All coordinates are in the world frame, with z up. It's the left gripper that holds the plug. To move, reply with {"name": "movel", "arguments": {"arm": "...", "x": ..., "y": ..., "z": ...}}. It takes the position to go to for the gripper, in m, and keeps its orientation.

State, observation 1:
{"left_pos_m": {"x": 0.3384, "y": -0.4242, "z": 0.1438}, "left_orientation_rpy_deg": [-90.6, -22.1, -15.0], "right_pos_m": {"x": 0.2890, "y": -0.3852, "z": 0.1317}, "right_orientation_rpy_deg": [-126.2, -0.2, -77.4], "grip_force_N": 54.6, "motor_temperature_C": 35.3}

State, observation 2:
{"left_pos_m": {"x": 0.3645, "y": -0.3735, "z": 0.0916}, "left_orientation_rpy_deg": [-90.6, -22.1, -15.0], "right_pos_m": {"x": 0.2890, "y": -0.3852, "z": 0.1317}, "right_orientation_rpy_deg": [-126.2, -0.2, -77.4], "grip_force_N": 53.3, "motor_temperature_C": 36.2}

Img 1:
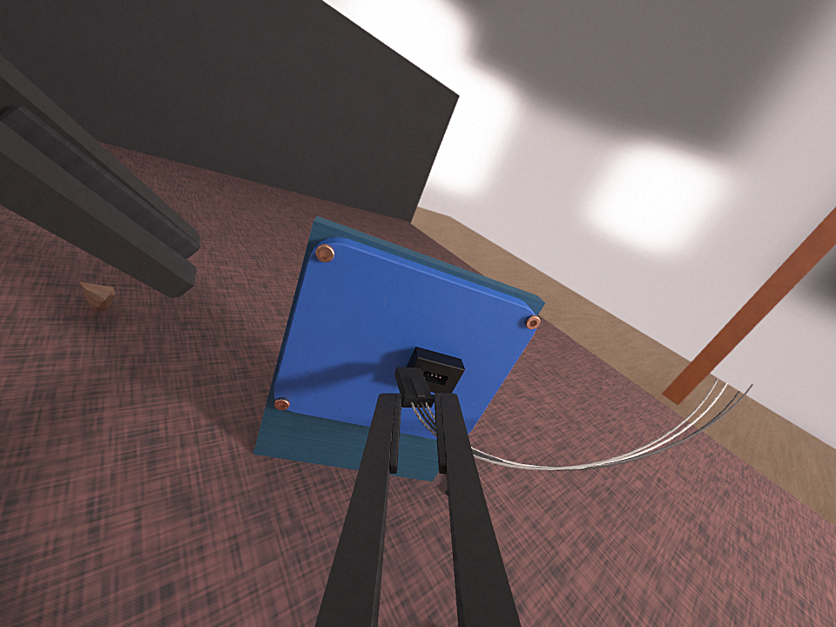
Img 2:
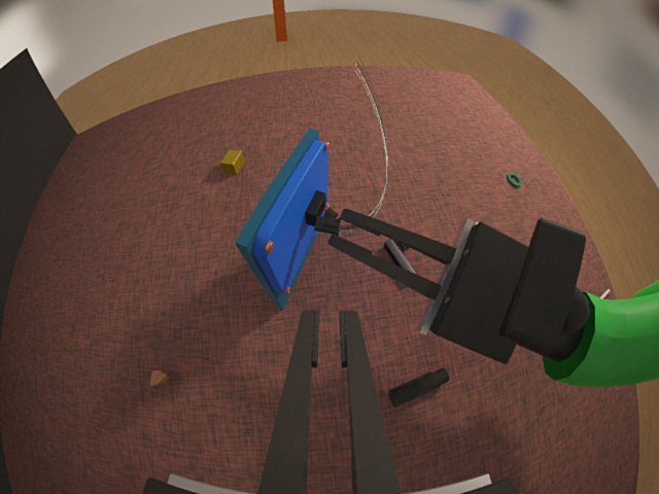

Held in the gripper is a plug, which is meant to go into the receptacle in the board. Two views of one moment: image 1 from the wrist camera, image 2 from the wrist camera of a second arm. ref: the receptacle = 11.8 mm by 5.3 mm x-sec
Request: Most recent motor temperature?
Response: 36.2 C
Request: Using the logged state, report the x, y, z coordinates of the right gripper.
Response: {"x": 0.2890, "y": -0.3852, "z": 0.1317}
